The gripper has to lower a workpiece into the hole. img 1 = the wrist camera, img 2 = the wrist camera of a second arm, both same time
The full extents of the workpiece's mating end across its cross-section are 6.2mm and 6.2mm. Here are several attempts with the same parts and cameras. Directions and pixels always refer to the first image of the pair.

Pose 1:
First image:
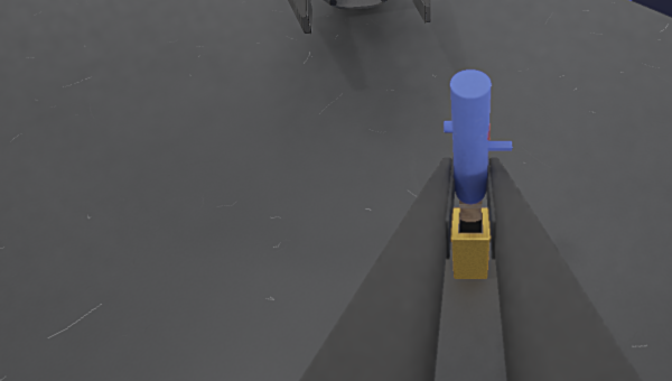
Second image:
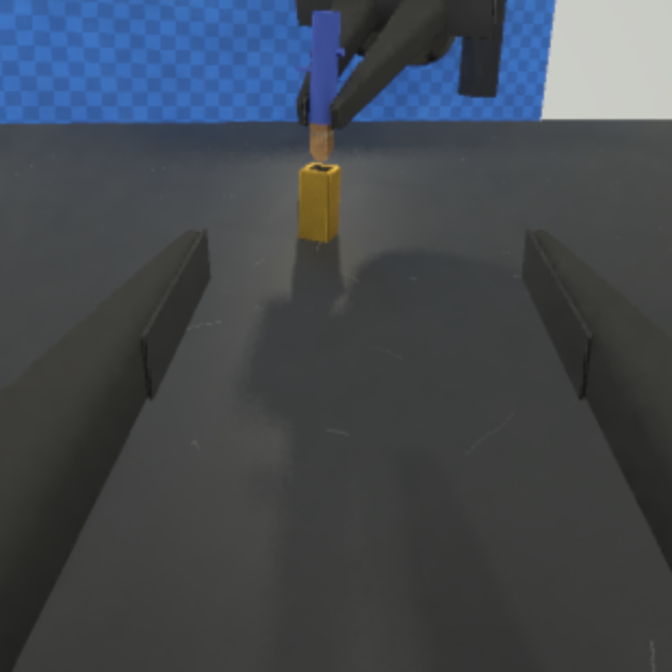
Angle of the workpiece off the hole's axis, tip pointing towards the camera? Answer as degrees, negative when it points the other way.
0

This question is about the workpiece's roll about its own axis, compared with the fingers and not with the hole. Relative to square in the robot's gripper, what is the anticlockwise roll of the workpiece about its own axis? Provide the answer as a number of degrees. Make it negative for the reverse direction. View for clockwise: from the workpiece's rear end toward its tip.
0

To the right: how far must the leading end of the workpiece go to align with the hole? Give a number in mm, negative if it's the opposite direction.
0.0
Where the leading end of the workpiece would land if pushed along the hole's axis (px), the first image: (470, 222)

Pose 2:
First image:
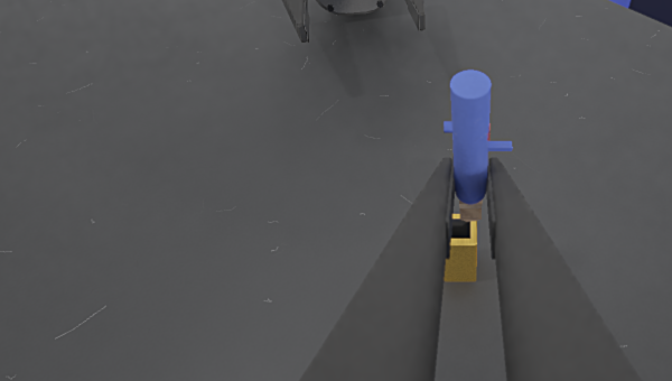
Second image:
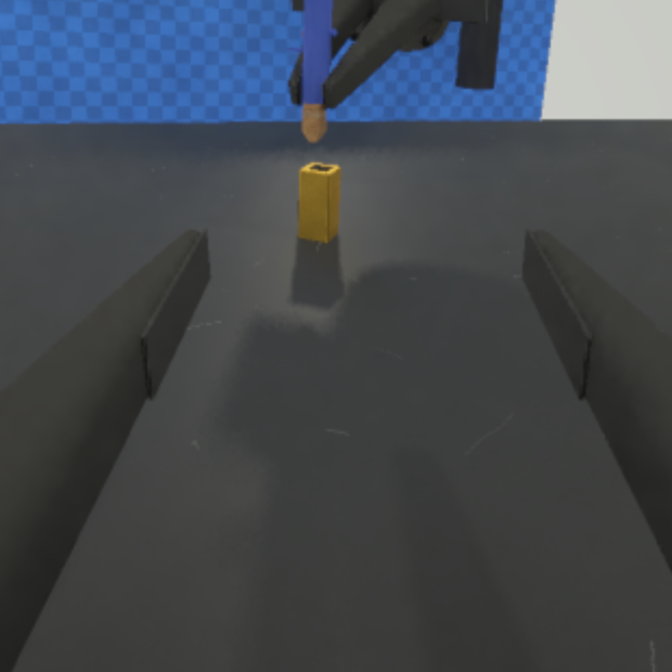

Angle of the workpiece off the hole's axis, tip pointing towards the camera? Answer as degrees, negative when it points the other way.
0

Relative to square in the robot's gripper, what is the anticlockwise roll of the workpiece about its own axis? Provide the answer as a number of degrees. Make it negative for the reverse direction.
0

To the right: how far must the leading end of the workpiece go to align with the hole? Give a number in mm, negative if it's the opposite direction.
-3.6
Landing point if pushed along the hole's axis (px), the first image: (470, 233)

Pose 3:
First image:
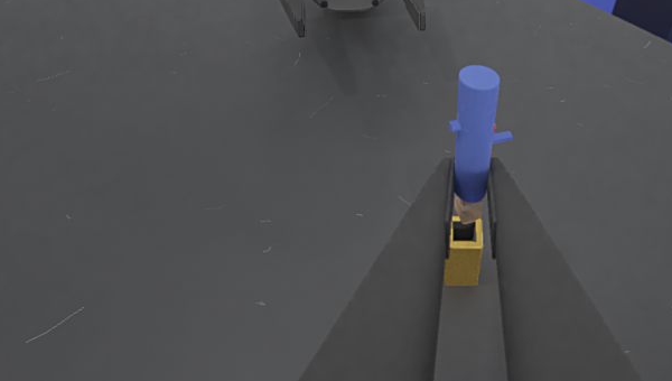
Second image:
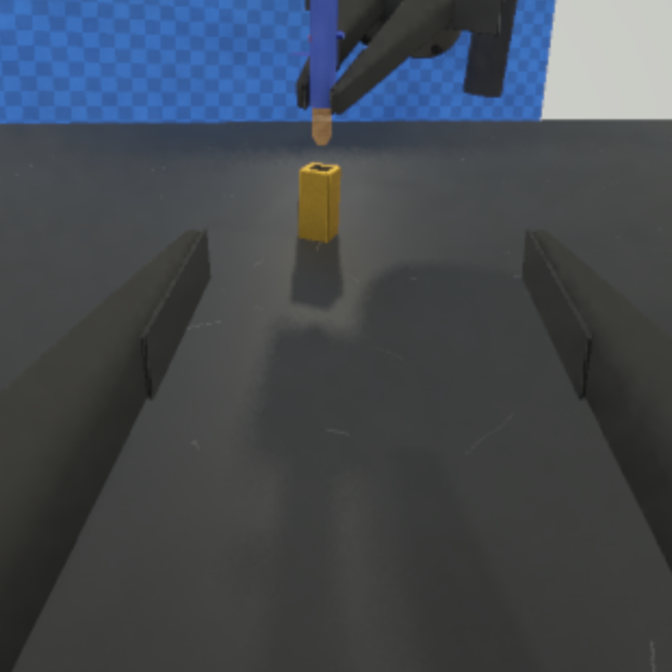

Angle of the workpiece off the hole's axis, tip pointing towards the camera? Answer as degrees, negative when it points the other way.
3

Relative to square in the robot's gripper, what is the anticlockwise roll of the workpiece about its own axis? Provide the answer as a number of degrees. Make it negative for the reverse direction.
20

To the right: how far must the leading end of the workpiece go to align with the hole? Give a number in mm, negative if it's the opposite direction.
-0.6
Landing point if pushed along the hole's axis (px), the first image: (465, 234)

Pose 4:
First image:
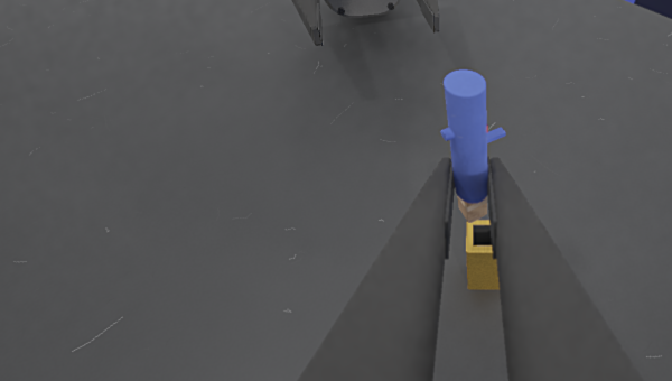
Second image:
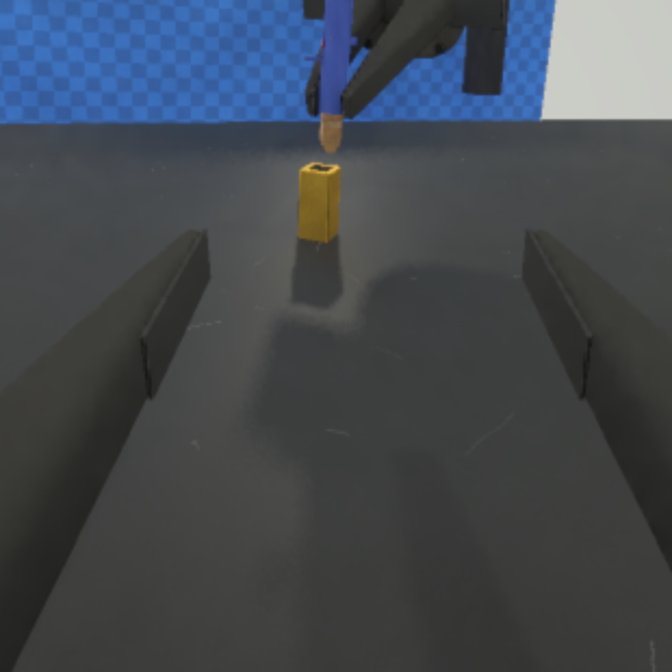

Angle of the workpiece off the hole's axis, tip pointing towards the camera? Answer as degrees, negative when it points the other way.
0

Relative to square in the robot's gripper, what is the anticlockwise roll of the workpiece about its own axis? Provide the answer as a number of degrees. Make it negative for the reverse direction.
29

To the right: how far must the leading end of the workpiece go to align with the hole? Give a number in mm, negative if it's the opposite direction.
3.5
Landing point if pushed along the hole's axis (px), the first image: (473, 230)
